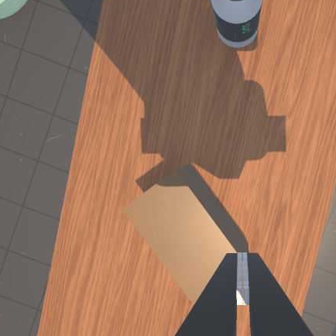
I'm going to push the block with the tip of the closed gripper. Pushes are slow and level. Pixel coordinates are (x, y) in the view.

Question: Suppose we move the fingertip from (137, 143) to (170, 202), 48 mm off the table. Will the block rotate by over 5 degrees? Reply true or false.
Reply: false

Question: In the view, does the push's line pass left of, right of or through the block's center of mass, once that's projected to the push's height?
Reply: Through it

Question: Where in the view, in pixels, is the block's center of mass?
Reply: (192, 228)

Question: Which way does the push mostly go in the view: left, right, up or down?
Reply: down
